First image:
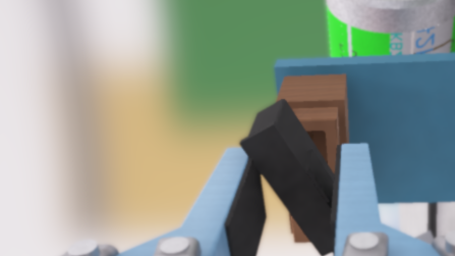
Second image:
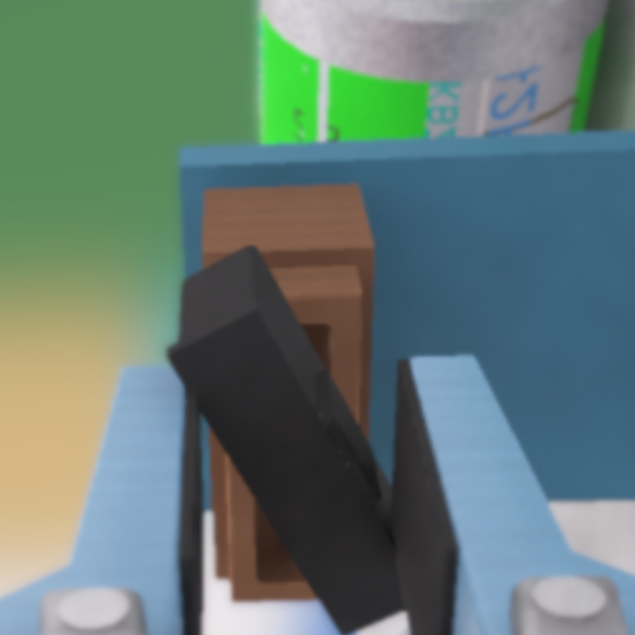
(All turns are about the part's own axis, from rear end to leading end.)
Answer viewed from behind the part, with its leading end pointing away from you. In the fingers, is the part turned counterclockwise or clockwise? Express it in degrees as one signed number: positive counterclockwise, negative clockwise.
27
